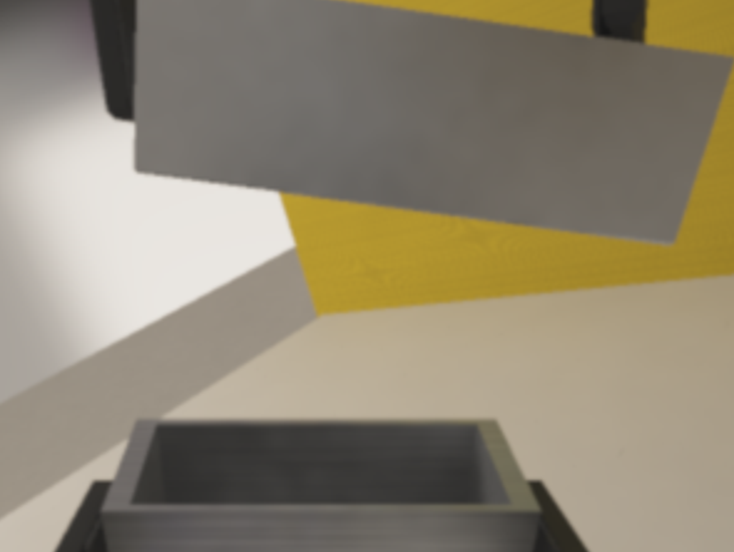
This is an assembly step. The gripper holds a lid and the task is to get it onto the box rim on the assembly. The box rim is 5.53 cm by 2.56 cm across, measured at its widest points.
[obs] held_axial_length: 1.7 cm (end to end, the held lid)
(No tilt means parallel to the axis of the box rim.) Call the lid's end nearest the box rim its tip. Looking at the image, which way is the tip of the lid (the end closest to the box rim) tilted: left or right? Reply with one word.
left
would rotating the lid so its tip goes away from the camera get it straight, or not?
yes
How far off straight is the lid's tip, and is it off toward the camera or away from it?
8°, toward the camera
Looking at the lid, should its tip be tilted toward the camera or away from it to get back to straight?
away
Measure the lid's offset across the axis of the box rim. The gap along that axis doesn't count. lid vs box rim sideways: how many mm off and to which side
8.3 mm, right
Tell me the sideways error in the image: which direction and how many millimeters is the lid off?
Right, 8.3 mm
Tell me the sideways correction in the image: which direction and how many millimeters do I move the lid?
Left, 8.3 mm
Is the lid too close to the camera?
No.
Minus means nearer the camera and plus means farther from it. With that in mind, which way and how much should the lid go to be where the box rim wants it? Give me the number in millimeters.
-7.4 mm
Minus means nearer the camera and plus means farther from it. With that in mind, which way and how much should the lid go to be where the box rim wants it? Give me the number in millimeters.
-7.4 mm
